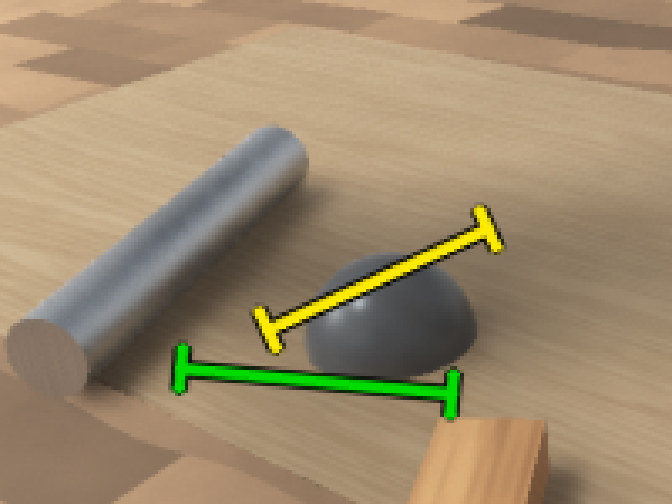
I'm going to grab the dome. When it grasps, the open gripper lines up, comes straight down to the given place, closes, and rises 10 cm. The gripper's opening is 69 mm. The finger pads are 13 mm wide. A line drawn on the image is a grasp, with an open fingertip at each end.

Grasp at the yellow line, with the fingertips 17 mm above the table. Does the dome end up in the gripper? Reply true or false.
false
